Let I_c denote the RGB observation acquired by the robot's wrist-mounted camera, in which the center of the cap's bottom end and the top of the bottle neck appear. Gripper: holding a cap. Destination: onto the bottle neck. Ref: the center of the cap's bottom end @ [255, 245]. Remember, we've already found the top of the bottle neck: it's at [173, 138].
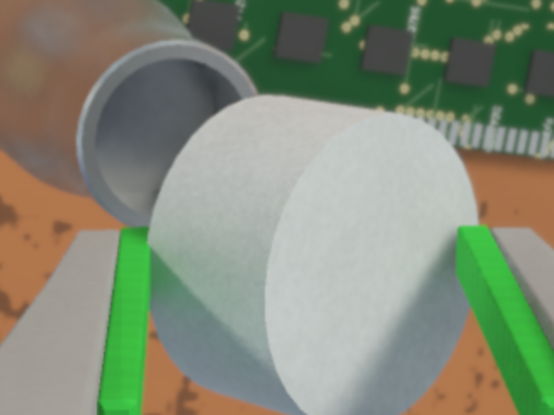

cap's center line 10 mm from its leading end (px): [344, 265]
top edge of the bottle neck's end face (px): [173, 40]
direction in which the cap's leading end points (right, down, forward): [-0.70, -0.13, 0.71]
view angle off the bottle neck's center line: 21 degrees
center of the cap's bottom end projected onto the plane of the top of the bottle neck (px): [167, 182]
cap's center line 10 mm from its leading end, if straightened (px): [299, 276]
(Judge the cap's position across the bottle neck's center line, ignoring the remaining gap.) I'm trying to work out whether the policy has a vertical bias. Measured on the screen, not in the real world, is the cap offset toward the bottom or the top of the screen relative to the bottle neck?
Bottom
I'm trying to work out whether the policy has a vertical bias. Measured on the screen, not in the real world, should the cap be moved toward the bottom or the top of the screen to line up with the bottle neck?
Top
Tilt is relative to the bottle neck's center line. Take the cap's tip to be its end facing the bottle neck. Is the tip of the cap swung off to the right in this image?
No.
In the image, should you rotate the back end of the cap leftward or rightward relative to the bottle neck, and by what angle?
Leftward, 25°
